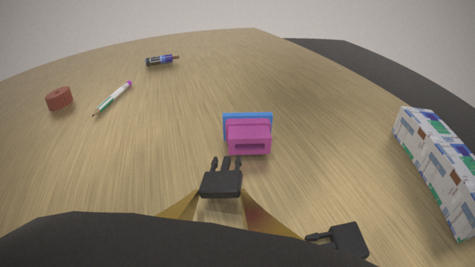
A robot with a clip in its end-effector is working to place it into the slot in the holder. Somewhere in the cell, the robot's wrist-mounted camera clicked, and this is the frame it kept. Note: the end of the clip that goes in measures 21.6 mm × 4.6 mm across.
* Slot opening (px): (249, 146)
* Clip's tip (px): (227, 157)
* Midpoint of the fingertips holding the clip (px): (219, 191)
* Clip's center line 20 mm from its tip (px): (222, 177)
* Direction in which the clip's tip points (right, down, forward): [0.13, -0.56, 0.82]
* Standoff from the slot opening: 13 mm
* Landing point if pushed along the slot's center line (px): (227, 146)
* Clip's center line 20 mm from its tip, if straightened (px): (227, 178)
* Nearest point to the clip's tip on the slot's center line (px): (251, 158)

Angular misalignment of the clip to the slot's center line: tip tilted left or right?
Right

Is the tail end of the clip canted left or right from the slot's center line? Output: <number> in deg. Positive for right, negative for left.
-9

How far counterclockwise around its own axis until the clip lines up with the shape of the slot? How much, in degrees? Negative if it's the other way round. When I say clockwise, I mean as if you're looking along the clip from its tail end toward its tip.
-12

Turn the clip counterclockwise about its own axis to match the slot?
No

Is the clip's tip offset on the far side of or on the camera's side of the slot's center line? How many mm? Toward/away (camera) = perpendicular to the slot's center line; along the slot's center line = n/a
2 mm to the camera's side

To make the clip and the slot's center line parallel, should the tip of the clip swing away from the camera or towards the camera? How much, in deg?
1° towards

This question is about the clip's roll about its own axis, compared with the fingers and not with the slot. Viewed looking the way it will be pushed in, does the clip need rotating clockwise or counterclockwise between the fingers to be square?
clockwise
